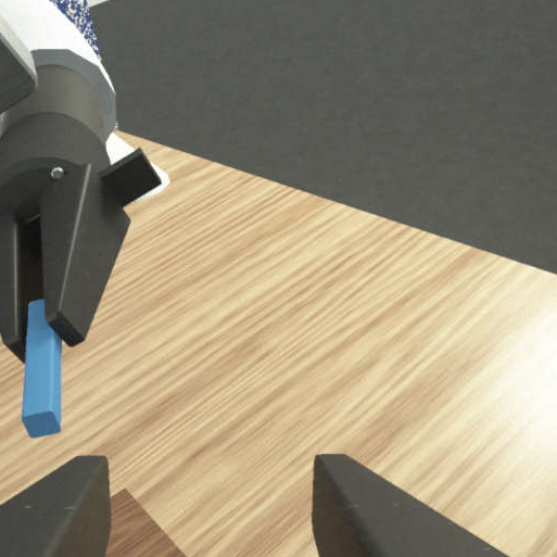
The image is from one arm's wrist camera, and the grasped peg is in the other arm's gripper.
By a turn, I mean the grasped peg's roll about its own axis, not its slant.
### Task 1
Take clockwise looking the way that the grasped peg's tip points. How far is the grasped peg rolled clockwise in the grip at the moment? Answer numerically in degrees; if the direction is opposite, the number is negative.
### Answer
-20
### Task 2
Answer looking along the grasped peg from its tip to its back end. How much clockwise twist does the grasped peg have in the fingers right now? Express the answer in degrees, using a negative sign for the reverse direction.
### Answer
20
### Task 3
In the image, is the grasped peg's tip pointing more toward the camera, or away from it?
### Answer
Toward
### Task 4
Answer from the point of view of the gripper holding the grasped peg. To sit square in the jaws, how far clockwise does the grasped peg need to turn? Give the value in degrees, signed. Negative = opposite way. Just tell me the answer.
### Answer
20
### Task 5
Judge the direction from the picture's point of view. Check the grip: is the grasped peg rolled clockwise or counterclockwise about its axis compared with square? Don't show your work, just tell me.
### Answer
Clockwise
